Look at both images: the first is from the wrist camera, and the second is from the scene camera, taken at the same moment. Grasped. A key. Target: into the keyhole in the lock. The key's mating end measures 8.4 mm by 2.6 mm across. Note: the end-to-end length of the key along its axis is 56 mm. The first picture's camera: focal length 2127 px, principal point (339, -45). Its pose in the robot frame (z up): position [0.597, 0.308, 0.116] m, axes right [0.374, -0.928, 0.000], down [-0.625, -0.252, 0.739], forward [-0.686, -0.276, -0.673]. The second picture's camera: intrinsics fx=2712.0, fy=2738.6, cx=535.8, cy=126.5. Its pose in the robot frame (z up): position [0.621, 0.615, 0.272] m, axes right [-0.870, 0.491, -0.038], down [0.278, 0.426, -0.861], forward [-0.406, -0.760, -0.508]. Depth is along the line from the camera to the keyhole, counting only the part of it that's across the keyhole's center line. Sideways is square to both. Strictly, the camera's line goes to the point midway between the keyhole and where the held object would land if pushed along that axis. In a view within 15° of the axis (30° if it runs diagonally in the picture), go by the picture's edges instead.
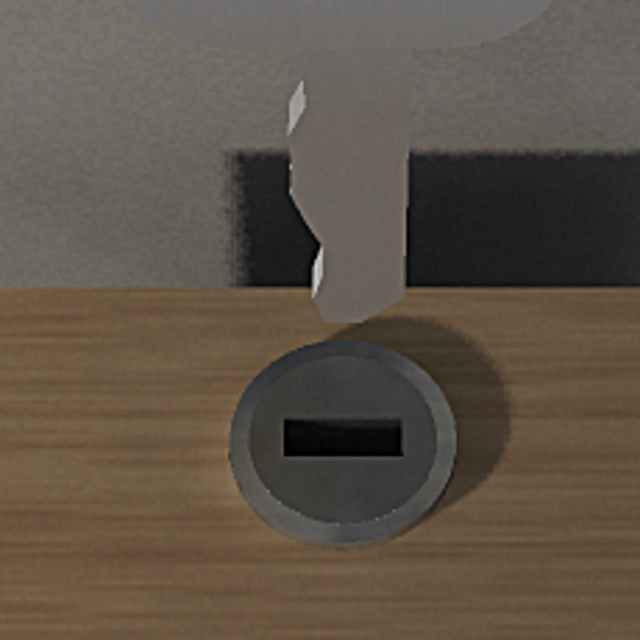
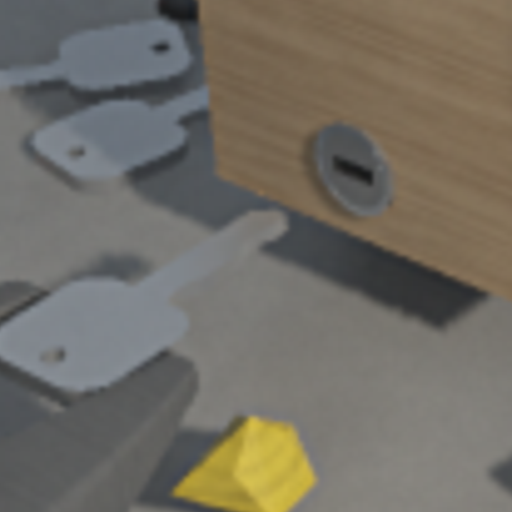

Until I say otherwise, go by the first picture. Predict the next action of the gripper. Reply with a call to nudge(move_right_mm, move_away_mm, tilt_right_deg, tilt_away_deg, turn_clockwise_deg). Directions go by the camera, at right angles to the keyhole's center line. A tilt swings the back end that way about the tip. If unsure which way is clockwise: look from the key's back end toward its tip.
nudge(0.0, -0.2, 0, 0, 0)
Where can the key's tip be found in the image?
(343, 306)
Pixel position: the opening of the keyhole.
(343, 437)
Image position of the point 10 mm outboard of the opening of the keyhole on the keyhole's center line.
(343, 368)
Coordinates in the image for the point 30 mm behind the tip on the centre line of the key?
(340, 28)
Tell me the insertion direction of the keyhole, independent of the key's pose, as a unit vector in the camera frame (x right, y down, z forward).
[0.00, 0.67, 0.74]
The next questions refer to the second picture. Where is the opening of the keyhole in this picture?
(353, 170)
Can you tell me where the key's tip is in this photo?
(280, 218)
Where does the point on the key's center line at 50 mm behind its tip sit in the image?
(58, 363)
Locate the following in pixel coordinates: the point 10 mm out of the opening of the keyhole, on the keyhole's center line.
(313, 196)
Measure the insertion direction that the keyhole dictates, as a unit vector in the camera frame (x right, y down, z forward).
[0.62, -0.42, 0.66]
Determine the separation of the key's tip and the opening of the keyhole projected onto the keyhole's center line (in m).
0.018 m
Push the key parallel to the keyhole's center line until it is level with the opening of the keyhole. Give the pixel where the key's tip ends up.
(353, 171)
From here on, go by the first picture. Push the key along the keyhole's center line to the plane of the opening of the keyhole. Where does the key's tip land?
(343, 435)
